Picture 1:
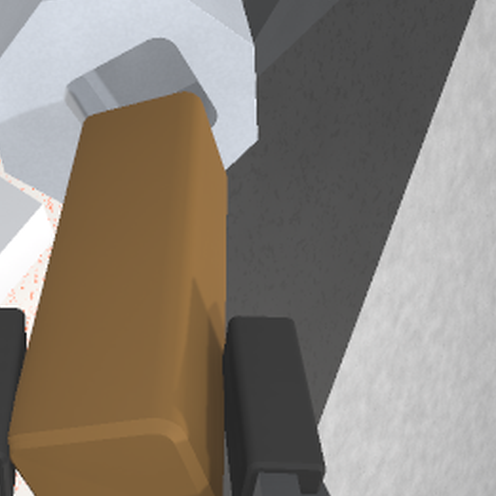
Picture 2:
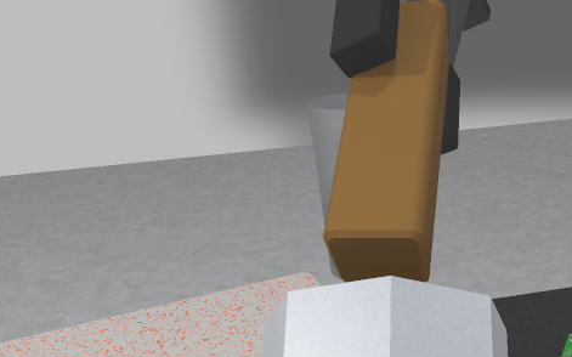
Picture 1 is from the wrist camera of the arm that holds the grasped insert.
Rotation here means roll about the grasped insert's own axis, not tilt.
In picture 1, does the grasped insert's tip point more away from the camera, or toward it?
away

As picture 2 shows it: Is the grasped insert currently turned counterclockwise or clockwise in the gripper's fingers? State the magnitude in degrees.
22° clockwise

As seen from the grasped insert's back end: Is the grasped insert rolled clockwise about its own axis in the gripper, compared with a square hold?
no

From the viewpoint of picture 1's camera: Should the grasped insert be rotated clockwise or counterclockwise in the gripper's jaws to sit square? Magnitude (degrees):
22° clockwise

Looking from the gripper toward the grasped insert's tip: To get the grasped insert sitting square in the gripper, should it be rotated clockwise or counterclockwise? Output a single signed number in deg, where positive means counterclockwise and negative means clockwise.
-22
